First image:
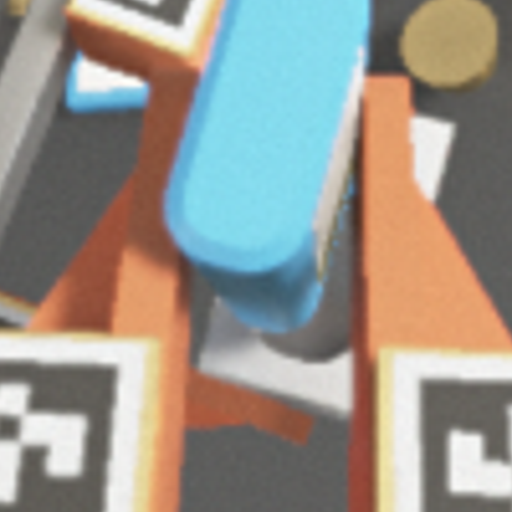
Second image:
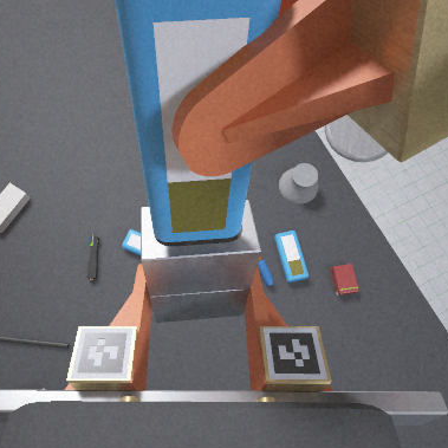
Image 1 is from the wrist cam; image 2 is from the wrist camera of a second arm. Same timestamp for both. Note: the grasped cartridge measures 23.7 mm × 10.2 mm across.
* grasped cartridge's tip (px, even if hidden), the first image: (291, 222)
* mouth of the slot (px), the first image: (326, 245)
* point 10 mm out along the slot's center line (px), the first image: (325, 231)
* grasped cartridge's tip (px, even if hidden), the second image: (196, 228)
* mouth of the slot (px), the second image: (198, 227)
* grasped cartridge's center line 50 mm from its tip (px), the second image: (198, 6)
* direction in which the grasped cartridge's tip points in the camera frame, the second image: [0.01, 0.51, 0.86]
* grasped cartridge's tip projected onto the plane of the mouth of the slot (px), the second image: (196, 238)
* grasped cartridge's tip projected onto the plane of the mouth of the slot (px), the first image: (292, 229)
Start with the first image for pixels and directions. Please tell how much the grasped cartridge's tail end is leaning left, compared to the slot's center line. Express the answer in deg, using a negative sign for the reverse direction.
-0.3
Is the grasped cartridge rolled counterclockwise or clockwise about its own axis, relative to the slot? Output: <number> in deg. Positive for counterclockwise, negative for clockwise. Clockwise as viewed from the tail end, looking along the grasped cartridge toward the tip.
0.0
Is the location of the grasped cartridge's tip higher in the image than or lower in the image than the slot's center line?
higher
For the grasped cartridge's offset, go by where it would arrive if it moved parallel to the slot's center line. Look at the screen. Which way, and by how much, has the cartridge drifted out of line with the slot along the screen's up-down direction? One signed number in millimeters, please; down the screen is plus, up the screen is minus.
-1.9 mm
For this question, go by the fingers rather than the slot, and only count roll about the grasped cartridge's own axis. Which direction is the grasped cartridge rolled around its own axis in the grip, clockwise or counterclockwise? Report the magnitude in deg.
clockwise, 13.8°
